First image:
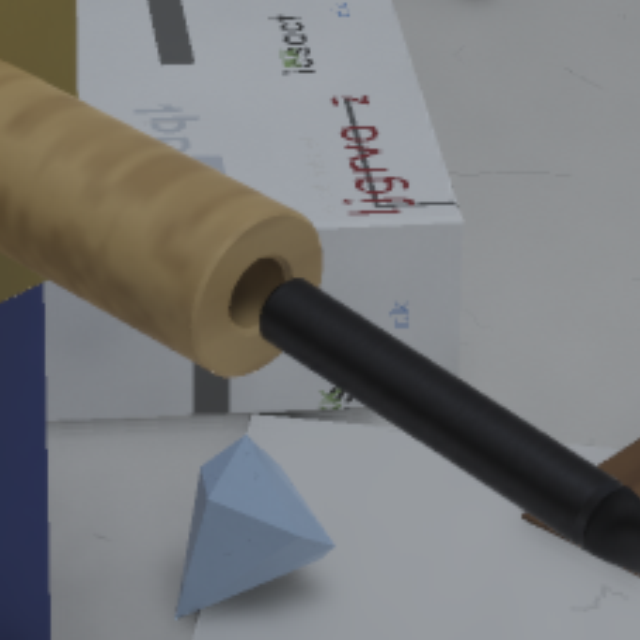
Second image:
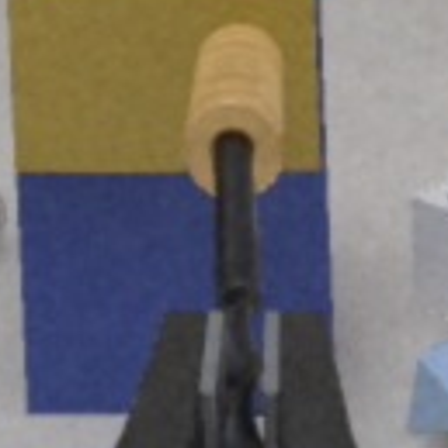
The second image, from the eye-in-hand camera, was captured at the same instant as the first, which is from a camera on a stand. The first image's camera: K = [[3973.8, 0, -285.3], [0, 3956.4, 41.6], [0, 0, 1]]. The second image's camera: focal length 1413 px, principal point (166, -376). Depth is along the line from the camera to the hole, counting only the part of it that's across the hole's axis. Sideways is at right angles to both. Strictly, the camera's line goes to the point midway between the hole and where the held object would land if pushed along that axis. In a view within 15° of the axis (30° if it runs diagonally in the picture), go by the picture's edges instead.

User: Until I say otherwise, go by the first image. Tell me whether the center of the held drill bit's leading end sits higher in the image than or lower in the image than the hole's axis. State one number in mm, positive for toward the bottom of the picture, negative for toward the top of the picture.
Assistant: 0.0
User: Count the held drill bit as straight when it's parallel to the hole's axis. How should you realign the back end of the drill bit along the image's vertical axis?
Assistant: Tilt it up
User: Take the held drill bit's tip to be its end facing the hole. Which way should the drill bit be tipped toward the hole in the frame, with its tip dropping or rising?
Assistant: dropping
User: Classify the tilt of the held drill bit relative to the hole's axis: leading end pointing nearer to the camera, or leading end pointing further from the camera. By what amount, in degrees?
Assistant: Nearer, 7°
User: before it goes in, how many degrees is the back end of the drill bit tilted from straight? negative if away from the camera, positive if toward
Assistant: -7°
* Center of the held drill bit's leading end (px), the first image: (279, 305)
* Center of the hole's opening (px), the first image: (260, 295)
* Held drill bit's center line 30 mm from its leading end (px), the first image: (551, 483)
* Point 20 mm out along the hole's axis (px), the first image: (432, 387)
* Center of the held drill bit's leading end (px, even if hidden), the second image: (232, 157)
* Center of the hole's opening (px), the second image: (232, 150)
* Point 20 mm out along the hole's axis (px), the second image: (228, 207)
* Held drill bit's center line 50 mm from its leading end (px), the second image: (242, 382)
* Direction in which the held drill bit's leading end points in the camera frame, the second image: [0.02, -0.17, 0.99]
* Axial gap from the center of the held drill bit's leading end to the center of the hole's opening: 2.2 mm
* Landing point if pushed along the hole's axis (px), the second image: (233, 151)
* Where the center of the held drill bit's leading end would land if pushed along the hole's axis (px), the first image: (261, 296)
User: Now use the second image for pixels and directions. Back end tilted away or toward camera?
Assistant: away
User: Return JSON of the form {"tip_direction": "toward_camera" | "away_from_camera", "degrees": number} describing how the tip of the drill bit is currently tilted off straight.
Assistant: {"tip_direction": "toward_camera", "degrees": 8}
